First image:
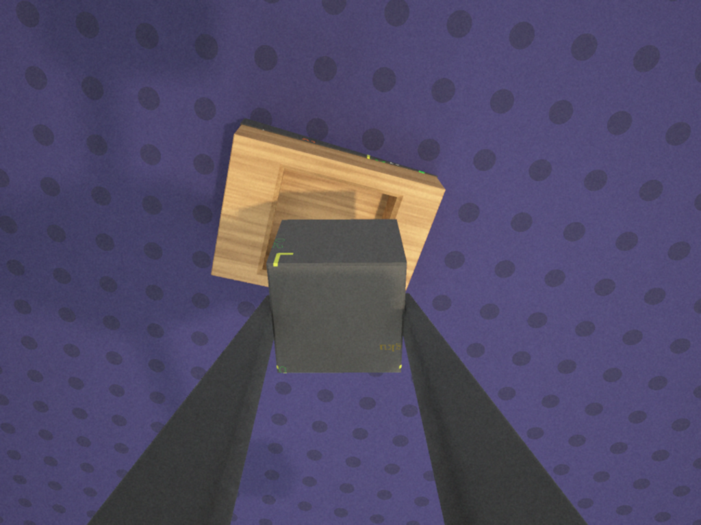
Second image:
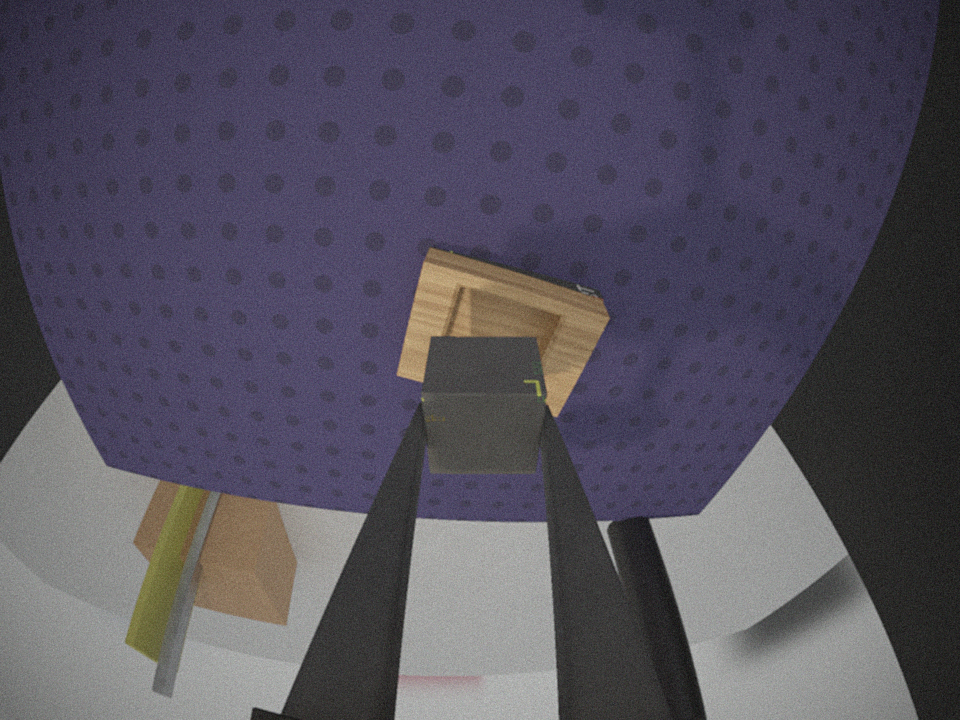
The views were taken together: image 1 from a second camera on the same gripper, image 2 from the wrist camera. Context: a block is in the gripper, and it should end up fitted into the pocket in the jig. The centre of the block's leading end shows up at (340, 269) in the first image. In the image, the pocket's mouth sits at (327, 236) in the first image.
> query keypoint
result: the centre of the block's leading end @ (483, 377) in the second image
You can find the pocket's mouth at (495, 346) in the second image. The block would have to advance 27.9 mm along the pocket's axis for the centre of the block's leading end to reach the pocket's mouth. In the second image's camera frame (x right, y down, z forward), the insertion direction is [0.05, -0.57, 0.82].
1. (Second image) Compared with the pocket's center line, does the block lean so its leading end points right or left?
left
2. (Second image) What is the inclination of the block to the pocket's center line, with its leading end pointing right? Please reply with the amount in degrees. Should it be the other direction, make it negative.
-3
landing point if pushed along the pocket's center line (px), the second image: (485, 342)
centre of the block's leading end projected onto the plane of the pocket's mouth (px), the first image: (338, 239)
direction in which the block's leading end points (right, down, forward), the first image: [0.00, -0.45, 0.89]
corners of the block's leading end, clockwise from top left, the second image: (432, 336), (534, 337), (526, 412), (438, 411)
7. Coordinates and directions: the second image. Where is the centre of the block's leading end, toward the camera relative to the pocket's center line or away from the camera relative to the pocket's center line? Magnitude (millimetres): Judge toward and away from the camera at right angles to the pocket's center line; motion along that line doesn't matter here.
1.6 mm toward
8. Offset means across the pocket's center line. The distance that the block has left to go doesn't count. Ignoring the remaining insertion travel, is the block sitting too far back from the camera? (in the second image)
No.
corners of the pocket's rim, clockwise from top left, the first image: (283, 169), (397, 198), (364, 294), (261, 271)
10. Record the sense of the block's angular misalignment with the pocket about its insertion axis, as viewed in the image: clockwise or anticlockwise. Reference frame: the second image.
anticlockwise
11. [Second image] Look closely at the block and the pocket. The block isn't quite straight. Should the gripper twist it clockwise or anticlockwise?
clockwise
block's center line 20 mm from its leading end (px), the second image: (483, 407)
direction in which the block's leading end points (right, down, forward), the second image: [0.00, -0.58, 0.81]
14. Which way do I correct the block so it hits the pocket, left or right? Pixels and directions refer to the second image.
right
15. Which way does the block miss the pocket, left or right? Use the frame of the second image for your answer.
left
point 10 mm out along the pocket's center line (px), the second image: (495, 357)
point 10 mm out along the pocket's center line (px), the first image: (327, 246)
